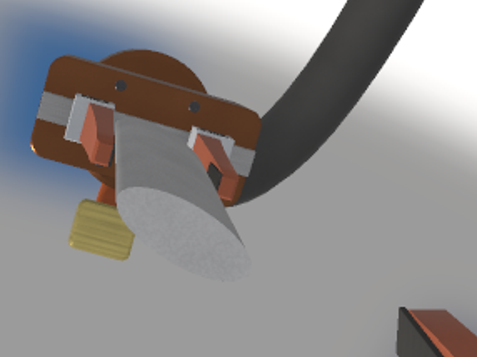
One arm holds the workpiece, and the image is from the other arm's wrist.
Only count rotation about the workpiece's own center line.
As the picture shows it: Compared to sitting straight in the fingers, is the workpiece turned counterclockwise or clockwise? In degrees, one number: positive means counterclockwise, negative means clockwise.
-17

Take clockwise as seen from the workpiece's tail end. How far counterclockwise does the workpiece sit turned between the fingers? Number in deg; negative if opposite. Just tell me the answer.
17

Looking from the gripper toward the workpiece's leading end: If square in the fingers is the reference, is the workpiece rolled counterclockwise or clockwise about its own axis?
counterclockwise

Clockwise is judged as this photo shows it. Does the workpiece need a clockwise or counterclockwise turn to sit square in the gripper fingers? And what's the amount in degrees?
counterclockwise, 17 degrees
